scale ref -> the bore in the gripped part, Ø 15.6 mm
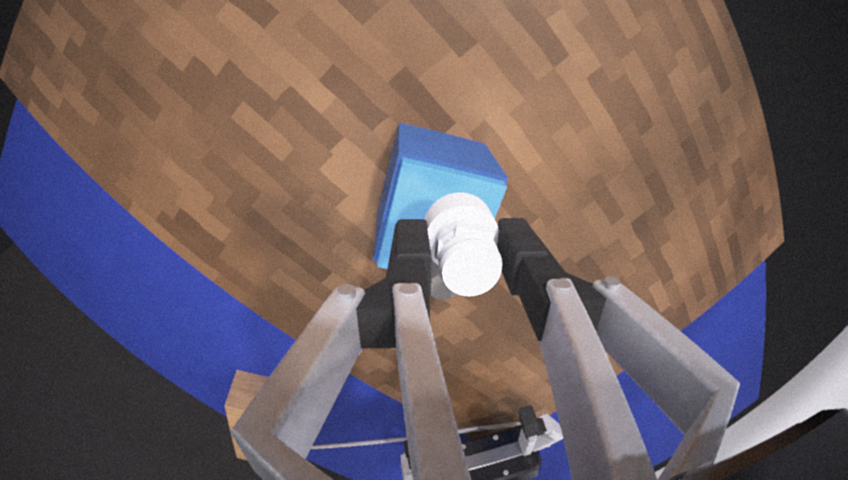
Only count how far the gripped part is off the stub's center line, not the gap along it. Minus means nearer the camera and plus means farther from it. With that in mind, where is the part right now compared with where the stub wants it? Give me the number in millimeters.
-32.7 mm
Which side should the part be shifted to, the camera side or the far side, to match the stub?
The far side, 32.7 mm.
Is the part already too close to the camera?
Yes
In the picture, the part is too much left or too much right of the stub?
Too much right
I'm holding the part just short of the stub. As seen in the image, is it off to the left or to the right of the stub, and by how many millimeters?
To the right, 10.9 mm
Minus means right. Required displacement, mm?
10.9 mm
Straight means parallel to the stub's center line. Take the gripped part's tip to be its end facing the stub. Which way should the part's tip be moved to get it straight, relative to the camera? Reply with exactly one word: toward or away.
toward
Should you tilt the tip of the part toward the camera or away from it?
toward
